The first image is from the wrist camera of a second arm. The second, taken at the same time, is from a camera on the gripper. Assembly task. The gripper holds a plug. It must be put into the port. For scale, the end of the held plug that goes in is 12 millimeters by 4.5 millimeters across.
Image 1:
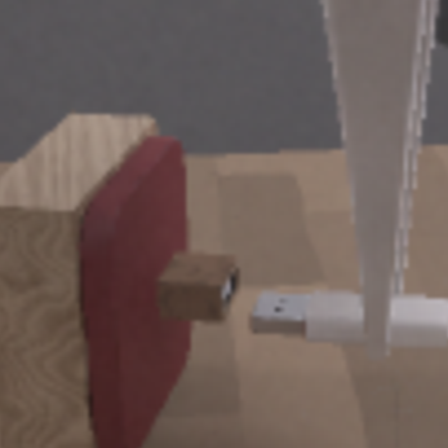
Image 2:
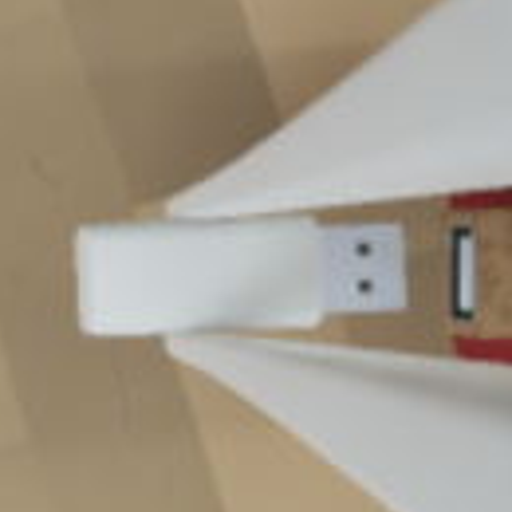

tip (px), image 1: [256, 311]
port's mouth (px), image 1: [230, 289]
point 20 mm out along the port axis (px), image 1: [317, 295]
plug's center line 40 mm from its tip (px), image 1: [432, 323]
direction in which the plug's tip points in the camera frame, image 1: [-0.98, -0.04, 0.20]
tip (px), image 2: [397, 266]
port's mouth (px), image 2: [461, 273]
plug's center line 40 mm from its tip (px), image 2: [111, 279]
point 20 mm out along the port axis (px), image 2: [314, 277]
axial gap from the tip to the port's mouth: 6.2 mm
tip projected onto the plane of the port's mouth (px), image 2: [441, 265]
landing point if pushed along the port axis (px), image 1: [229, 309]

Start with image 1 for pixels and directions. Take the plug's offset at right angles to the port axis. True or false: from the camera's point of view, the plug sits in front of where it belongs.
False

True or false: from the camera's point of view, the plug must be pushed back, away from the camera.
False

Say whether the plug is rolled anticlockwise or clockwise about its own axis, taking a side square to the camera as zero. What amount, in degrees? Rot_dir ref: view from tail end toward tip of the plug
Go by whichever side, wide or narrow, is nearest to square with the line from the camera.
Unclear from this view: probably between 24 degrees anticlockwise and 64 degrees anticlockwise. A closer look or another angle would help.

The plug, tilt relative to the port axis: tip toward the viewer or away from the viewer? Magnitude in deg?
toward, 1 degree

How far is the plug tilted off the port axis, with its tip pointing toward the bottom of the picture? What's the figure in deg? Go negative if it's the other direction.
0
